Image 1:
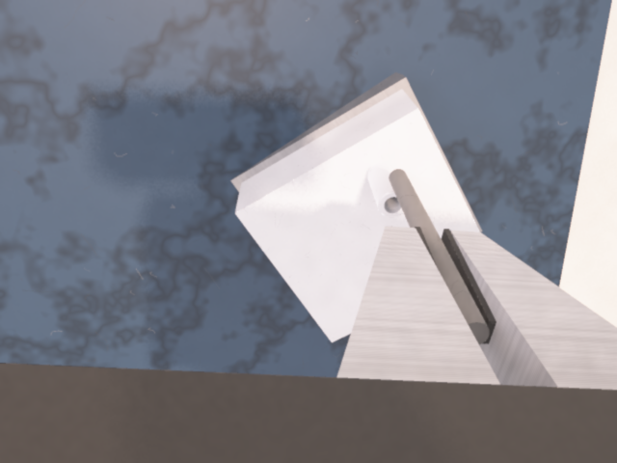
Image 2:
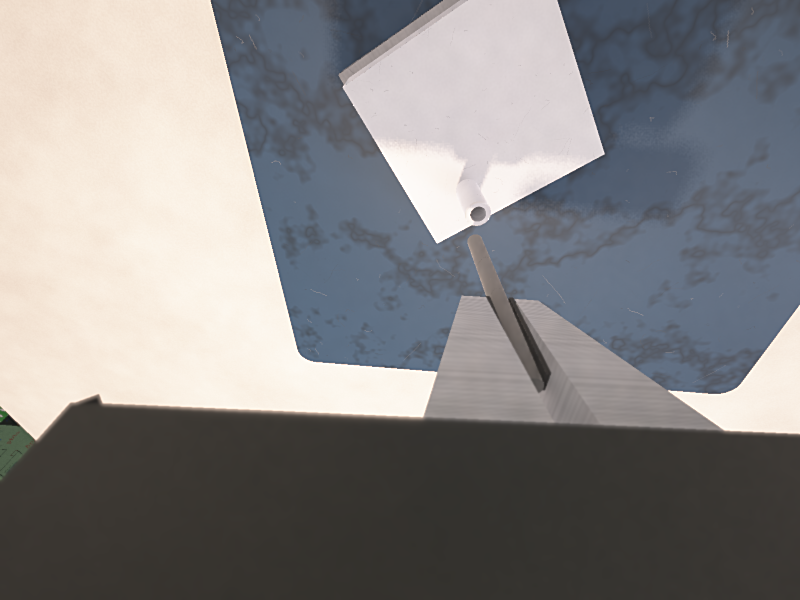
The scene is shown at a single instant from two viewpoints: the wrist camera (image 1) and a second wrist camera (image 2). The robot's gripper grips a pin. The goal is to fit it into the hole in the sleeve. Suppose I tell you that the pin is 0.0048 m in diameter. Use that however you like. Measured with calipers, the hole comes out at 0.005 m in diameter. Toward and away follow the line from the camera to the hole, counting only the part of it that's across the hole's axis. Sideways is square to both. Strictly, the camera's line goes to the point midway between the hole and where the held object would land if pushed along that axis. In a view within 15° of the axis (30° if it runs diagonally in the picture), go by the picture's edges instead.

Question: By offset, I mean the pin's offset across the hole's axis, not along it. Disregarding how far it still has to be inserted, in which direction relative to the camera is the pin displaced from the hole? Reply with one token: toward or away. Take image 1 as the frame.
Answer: toward

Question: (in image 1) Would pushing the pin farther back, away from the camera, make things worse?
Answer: No

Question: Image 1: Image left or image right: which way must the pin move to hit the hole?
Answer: Image left
